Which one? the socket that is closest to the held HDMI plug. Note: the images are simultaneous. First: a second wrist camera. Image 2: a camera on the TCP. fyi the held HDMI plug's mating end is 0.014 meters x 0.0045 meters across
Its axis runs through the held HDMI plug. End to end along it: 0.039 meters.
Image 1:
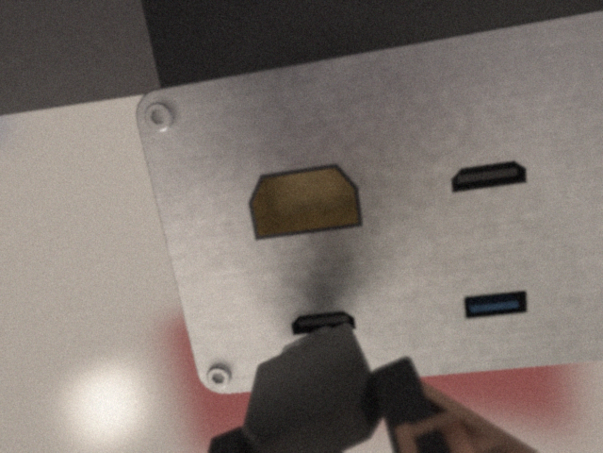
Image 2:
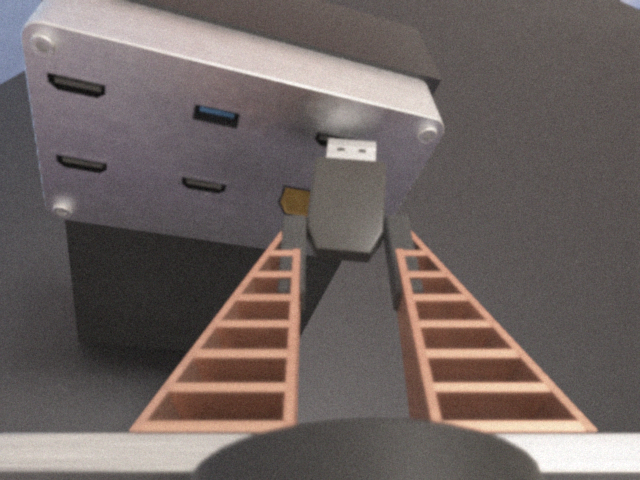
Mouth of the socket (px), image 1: (322, 322)
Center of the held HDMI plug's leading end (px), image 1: (308, 345)
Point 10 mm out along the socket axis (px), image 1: (321, 346)
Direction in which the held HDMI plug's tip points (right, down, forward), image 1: [0.00, -0.05, 1.00]
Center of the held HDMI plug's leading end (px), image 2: (351, 144)
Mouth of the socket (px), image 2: (336, 142)
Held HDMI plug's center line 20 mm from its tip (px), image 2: (347, 197)
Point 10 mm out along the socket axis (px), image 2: (340, 163)
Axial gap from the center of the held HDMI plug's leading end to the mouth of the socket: 3.8 mm
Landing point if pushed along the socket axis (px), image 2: (350, 137)
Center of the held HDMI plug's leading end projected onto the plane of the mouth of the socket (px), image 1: (309, 336)
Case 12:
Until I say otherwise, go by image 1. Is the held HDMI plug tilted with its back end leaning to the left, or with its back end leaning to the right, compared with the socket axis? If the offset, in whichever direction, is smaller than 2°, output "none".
Right
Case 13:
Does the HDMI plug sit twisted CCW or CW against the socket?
It sits twisted 17° CCW.
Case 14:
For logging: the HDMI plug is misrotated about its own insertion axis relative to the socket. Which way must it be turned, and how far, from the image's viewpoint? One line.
clockwise 17 degrees
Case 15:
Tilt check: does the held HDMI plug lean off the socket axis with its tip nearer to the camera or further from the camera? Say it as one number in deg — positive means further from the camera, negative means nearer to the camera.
13
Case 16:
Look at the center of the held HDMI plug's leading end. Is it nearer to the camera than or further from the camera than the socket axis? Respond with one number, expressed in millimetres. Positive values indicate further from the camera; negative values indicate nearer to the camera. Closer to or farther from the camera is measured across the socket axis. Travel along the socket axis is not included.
3.7
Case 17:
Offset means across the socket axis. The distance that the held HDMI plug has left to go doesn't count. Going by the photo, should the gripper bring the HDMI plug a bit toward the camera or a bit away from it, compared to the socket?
A bit toward the camera, 3.7 mm.
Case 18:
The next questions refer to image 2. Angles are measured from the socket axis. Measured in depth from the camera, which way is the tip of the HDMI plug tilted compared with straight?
Toward the camera
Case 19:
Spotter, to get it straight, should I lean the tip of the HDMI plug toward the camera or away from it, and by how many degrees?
Away from the camera, 7°
